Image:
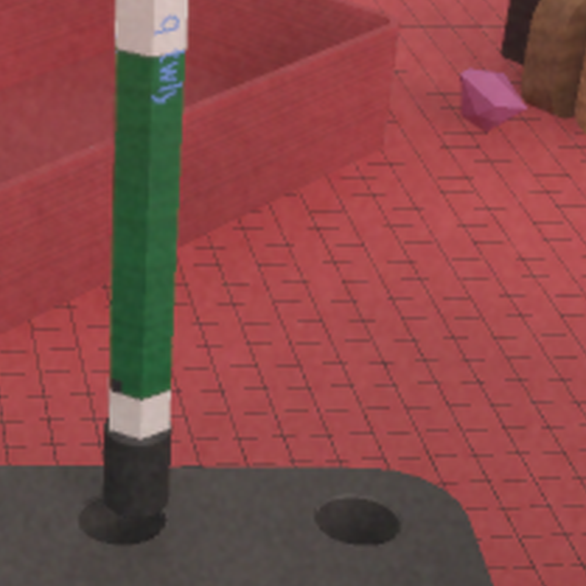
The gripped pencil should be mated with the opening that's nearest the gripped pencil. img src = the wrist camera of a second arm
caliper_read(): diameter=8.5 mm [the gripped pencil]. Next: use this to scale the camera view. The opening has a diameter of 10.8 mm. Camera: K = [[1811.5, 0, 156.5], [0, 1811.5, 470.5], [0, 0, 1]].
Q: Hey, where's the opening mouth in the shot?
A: (120, 518)
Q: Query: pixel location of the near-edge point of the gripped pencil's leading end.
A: (134, 518)
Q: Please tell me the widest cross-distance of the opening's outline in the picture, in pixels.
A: 84 px
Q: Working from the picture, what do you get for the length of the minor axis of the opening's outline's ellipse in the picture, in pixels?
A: 49 px
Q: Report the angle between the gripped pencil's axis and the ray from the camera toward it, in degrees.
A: 53 degrees
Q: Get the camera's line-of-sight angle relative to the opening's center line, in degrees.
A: 55 degrees
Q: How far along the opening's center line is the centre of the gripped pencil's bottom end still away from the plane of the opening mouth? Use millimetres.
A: 1.3 mm
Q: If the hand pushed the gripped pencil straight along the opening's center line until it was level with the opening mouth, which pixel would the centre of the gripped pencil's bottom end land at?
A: (135, 512)
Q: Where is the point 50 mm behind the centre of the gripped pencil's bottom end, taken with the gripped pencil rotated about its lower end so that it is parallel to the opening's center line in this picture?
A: (156, 139)
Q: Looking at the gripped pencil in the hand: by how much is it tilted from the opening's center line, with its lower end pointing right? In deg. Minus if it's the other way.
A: 1
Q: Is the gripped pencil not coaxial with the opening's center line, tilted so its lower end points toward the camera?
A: no
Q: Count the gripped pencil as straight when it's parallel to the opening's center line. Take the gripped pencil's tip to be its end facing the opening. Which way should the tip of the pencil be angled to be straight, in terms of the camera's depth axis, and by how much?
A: Toward the camera, 2°
